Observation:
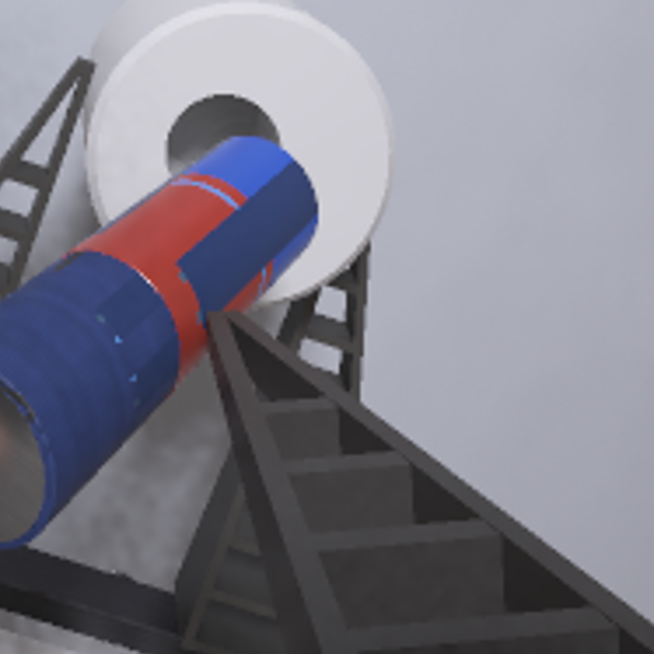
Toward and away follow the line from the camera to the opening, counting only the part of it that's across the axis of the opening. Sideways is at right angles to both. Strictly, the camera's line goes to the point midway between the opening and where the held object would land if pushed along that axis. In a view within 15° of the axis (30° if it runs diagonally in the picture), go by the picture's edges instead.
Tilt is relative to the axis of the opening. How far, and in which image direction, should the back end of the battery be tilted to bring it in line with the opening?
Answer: 31° to the right
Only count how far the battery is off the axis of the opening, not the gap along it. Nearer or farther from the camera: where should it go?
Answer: farther
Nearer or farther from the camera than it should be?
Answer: nearer
